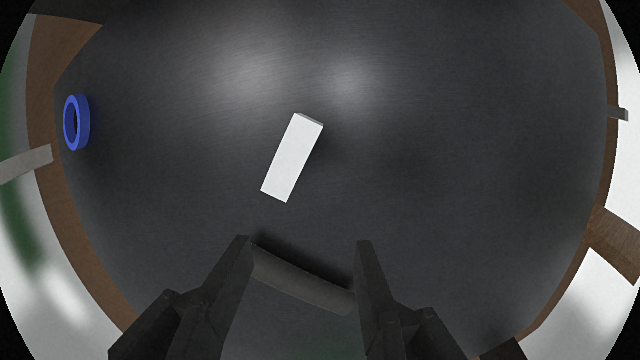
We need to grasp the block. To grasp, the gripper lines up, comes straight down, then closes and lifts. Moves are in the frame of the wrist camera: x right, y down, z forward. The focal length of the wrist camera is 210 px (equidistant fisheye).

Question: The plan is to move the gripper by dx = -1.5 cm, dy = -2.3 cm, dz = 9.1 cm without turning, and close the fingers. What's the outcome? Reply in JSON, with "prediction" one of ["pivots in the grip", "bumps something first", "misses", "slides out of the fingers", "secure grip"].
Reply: {"prediction": "slides out of the fingers"}

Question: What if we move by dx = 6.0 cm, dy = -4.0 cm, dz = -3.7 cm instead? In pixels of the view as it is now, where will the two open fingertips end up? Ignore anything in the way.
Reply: [372, 185] and [487, 188]

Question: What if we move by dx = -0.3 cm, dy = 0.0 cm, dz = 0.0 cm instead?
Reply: [246, 251] and [348, 256]
